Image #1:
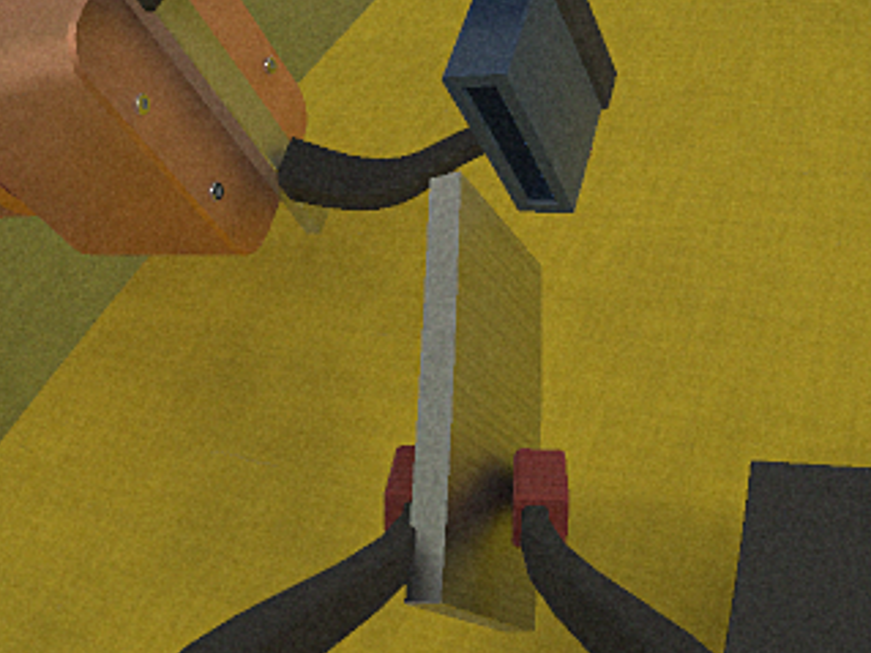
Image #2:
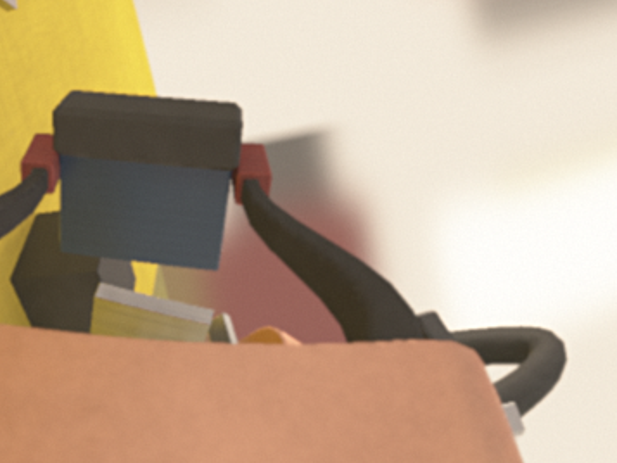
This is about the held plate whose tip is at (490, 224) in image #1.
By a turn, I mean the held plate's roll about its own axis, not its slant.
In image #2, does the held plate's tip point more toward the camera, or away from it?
toward

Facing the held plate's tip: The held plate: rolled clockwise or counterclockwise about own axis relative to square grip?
clockwise

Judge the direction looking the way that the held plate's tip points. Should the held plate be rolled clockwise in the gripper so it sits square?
yes
